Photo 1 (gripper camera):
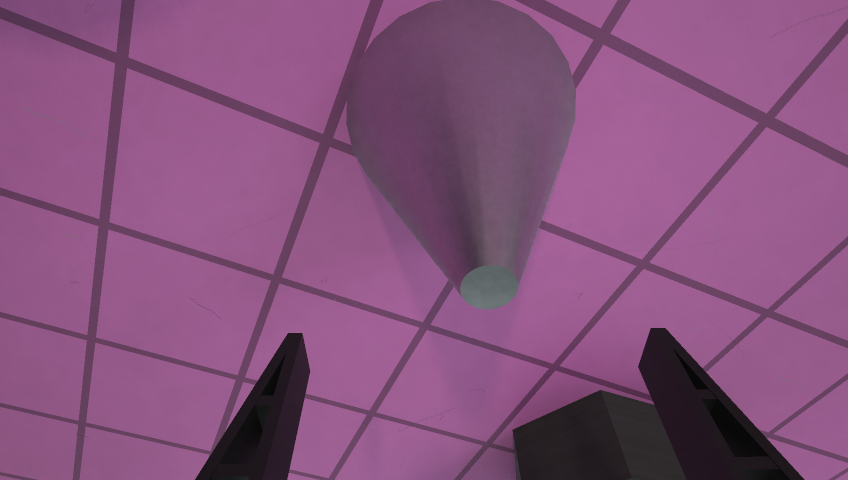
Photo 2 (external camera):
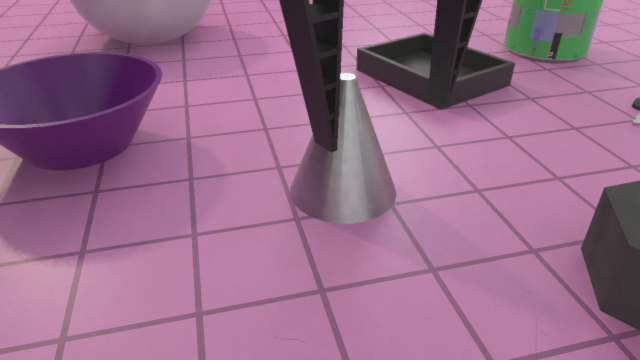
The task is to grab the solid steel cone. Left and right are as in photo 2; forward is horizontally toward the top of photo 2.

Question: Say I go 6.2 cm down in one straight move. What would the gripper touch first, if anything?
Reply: The table
